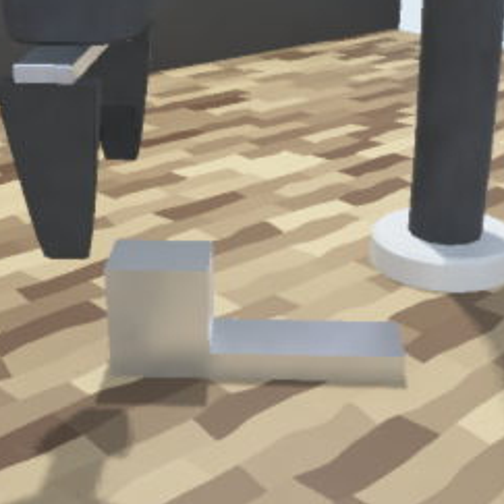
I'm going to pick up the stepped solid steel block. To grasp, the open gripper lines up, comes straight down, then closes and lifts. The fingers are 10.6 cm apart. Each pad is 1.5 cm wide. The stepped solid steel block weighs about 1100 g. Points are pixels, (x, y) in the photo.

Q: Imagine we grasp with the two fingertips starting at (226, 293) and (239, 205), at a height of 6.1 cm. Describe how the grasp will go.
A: The fingers miss it, and close on air.
